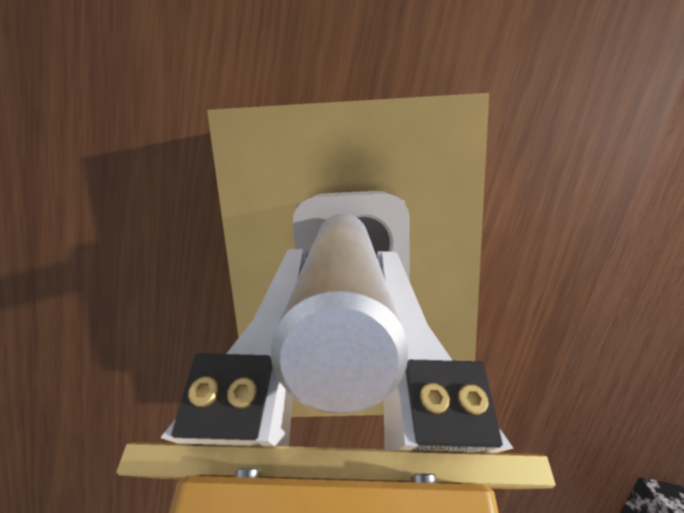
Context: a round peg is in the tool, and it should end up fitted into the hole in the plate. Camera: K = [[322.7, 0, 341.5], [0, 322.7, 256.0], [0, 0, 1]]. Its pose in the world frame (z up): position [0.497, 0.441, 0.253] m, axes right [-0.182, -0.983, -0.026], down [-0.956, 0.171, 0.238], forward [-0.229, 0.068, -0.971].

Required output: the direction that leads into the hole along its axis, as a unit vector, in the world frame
[0.00, 0.00, -1.00]

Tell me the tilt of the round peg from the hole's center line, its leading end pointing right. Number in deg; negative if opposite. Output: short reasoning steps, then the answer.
Leading end at (342, 237)
50 mm back along its center line: (341, 267)
If it were straight, that would be at (339, 264)
The difference has a component of 2.6 px right
At about 3.0 px/mm, that's 2.6 / 3.0 = 0.9 mm
Its rear end leans asin(0.9 / 50) = 1° that way, so its leading end points left
So: -1

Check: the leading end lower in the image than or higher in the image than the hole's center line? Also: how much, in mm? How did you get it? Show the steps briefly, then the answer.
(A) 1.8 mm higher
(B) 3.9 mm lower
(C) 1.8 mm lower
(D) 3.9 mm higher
Leading end at (342, 237), hole at (363, 244)
Gap along the axis ≈ 3.9 mm
Pushed straight in, it lands at (343, 236)
Its miss has a component of 7.8 px up in the image
Scale that way ≈ 1.98 px/mm
Offset = 7.8 / 1.98 = 3.9 mm
So: D

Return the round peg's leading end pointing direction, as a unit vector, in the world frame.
[0.02, 0.01, -1.00]

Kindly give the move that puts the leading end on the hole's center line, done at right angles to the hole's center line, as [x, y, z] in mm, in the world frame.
[-5.7, -9.1, 0.0]

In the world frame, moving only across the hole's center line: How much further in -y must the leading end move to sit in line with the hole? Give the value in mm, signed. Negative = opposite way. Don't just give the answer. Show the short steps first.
Move right ≈ 10.0 mm, along [-0.18, -0.98, 0.00]
Move down in the image ≈ 4.0 mm, along [-0.98, 0.18, 0.00]
y: 10.0 × -0.98 + 4.0 × 0.18 = -9.1 mm
So: 9.1

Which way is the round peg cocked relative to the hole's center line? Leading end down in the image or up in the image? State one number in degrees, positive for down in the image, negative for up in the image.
-1

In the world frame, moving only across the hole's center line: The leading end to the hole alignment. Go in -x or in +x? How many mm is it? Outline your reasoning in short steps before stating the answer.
Move right ≈ 10.0 mm, along [-0.18, -0.98, 0.00]
Move down in the image ≈ 4.0 mm, along [-0.98, 0.18, 0.00]
x: 10.0 × -0.18 + 4.0 × -0.98 = -5.7 mm
So: -x, 5.7 mm
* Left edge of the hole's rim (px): (335, 244)
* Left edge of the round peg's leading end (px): (322, 237)
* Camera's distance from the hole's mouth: 16.1 cm
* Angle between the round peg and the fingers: 39 degrees
